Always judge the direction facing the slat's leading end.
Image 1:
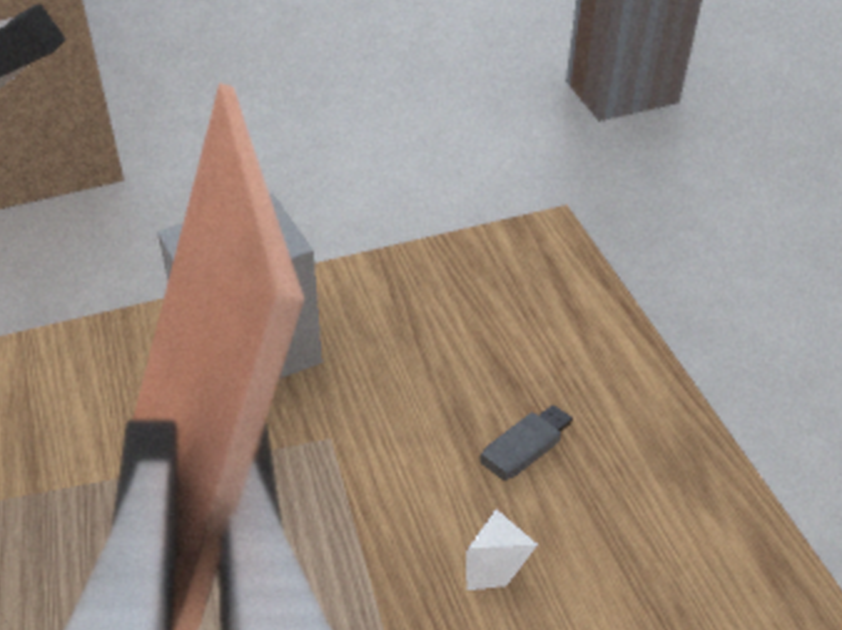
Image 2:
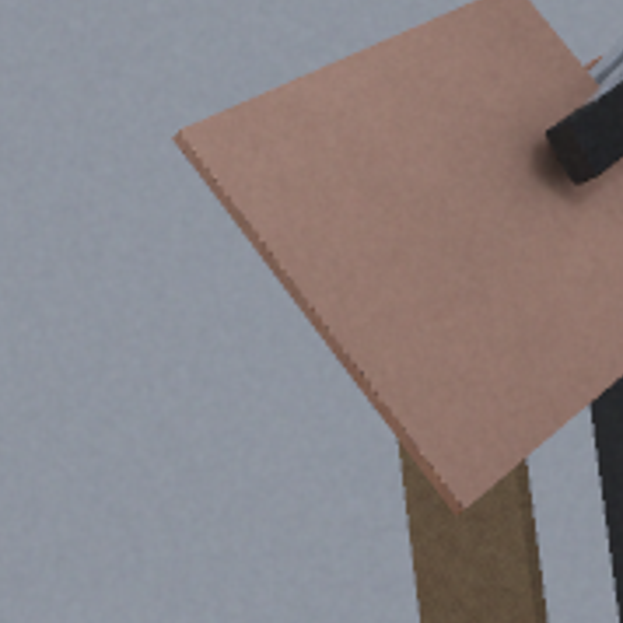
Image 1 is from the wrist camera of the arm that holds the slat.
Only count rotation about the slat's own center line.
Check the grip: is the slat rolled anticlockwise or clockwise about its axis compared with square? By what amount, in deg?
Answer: 14 degrees anticlockwise
